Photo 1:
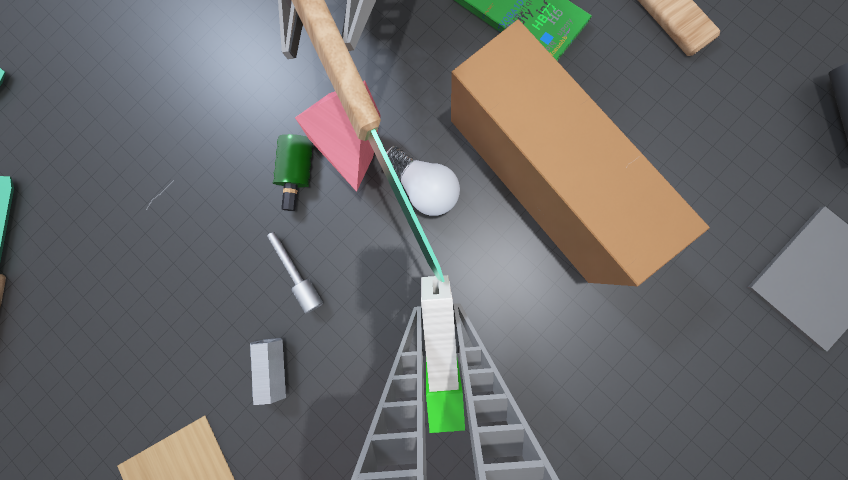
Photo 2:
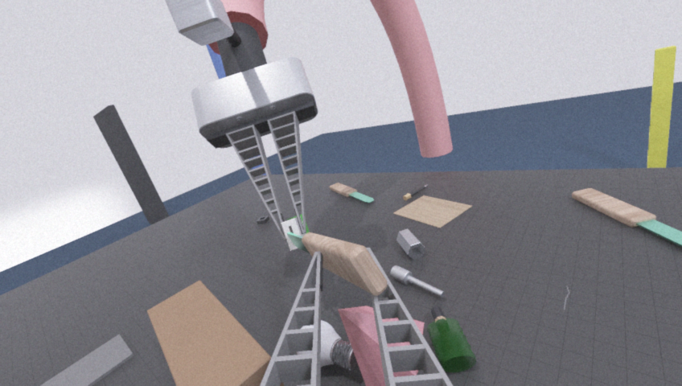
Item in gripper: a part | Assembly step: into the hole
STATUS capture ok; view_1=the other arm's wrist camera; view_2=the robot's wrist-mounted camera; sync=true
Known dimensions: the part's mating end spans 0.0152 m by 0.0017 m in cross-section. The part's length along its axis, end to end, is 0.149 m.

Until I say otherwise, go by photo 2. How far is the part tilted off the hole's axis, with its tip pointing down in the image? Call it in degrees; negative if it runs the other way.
1
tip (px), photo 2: [290, 238]
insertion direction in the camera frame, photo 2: [-0.03, 0.05, 1.00]
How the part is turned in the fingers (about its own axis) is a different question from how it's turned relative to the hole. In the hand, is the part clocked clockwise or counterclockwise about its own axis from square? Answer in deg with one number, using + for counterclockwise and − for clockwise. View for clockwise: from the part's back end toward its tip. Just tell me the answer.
30
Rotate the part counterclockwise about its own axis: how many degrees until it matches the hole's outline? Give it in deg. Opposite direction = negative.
-16
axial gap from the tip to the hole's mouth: 1.5 mm
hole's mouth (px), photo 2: [292, 234]
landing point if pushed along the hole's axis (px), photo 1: [441, 283]
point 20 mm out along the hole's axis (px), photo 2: [289, 237]
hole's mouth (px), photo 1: [435, 286]
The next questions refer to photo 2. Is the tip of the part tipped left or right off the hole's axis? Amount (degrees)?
left, 21 degrees
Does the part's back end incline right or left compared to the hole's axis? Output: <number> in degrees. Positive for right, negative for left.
21
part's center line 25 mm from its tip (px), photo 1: [416, 229]
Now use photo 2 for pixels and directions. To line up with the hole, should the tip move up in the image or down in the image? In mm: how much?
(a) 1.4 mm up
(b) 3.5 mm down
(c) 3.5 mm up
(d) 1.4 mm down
c
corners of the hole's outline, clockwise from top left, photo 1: [432, 280], [438, 279], [439, 294], [433, 294]
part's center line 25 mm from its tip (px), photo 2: [297, 241]
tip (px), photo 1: [441, 280]
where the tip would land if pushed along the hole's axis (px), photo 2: [290, 238]
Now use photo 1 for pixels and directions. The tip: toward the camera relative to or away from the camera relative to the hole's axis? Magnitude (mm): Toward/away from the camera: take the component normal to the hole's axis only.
away, 2.8 mm
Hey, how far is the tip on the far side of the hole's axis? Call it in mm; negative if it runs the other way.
2.8
